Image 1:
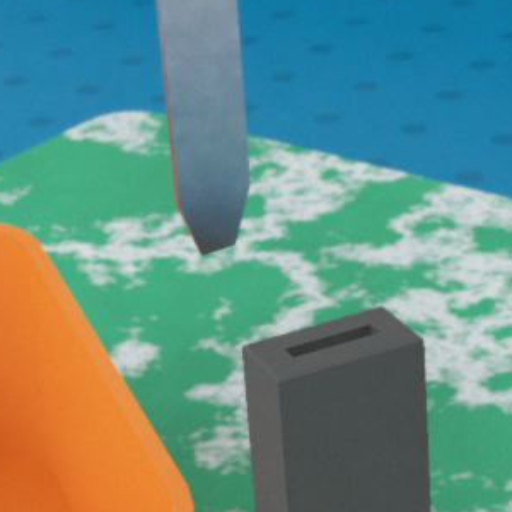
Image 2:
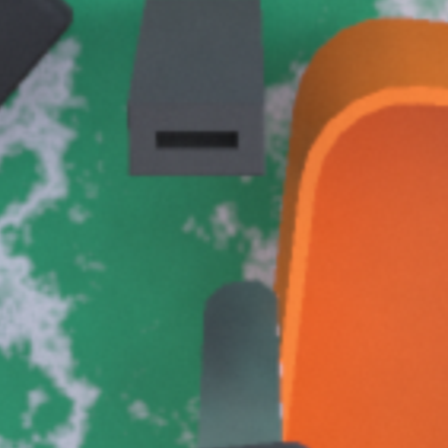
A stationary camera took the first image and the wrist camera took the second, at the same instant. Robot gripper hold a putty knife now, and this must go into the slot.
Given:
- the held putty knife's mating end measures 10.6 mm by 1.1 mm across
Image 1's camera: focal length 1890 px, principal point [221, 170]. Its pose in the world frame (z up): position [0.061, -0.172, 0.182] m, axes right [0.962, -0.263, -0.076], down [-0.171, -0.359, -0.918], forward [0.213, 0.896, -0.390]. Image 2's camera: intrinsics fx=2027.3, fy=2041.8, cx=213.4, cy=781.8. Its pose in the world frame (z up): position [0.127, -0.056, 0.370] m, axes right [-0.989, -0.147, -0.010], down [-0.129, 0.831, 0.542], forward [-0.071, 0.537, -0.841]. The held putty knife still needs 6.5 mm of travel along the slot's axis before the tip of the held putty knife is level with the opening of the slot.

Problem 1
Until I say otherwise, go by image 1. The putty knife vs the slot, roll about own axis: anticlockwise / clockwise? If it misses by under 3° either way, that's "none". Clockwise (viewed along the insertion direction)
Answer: anticlockwise
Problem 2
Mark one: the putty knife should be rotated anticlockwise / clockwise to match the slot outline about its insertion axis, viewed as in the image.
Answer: clockwise
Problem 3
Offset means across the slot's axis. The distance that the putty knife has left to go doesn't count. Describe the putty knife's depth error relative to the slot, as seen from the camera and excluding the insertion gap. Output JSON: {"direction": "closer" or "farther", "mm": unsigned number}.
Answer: {"direction": "farther", "mm": 15}
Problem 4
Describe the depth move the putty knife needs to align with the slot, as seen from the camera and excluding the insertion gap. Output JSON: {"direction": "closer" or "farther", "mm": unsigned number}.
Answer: {"direction": "closer", "mm": 15}
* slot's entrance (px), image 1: [332, 340]
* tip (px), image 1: [217, 249]
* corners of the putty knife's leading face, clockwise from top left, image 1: [199, 254], [233, 243], [235, 245], [202, 255]
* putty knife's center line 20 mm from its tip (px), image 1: [205, 106]
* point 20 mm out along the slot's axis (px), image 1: [323, 193]
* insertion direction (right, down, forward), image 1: [0.08, 0.92, 0.39]
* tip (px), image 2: [241, 283]
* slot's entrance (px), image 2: [196, 140]
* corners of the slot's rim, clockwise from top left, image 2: [155, 131], [237, 131], [237, 148], [155, 149]
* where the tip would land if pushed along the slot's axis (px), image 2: [241, 268]
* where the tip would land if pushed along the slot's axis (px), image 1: [221, 294]
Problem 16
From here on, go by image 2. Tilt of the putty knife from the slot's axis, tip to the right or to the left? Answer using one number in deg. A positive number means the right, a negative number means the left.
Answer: 0
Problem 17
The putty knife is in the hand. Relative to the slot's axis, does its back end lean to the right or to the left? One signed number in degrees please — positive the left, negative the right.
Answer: 0
